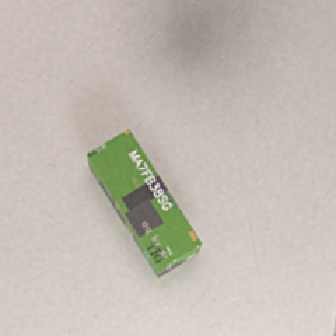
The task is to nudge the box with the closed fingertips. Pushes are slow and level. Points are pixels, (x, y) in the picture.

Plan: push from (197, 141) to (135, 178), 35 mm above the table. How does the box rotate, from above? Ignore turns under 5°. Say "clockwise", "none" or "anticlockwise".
anticlockwise
